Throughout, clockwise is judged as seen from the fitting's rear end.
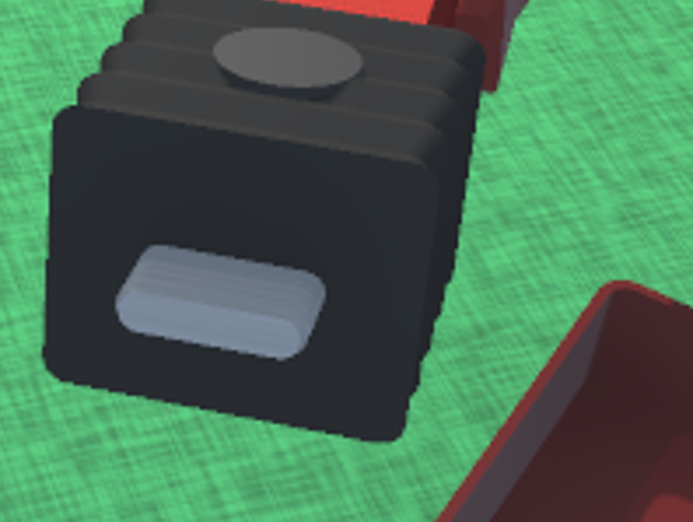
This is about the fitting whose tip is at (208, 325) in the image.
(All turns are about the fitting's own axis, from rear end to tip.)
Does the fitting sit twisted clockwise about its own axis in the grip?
No

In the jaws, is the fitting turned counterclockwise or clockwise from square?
Counterclockwise
